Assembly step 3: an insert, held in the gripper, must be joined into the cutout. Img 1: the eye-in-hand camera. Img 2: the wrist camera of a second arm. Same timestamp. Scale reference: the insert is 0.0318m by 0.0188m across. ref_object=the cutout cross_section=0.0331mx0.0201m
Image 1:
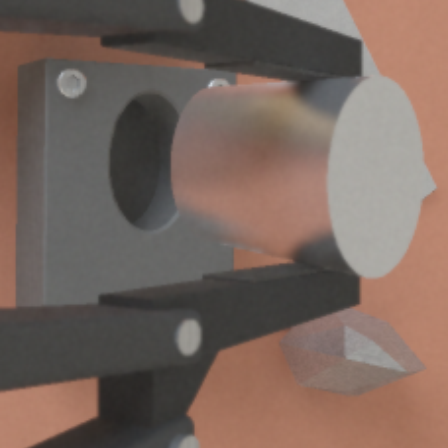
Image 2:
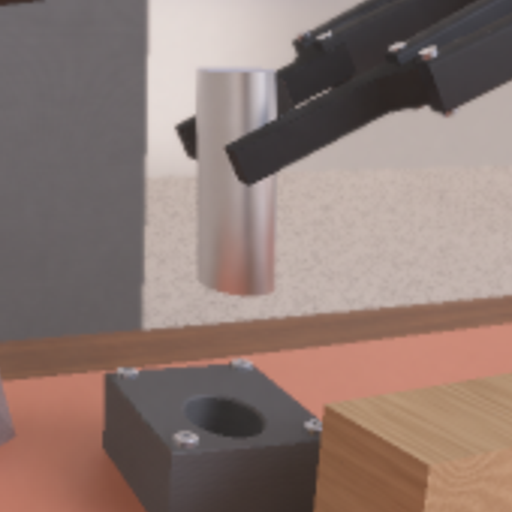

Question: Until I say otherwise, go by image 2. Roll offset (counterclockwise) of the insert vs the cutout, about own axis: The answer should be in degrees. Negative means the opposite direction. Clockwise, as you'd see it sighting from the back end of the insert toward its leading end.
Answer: 0
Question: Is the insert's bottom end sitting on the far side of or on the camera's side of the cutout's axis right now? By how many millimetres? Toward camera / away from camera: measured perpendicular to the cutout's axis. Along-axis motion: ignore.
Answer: Far side, 1 mm
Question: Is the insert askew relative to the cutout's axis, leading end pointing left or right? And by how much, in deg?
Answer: Right, 2°
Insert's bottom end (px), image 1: [212, 164]
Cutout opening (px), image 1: [151, 162]
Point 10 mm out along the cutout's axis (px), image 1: [167, 162]
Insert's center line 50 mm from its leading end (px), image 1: [354, 175]
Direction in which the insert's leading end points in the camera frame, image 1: [-0.56, -0.05, 0.83]
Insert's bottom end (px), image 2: [235, 282]
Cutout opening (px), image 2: [223, 414]
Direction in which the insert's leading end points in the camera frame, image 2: [0.04, 0.98, 0.21]
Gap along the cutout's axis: 37 mm
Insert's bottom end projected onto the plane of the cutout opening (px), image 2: [228, 414]
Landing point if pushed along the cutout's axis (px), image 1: [145, 161]
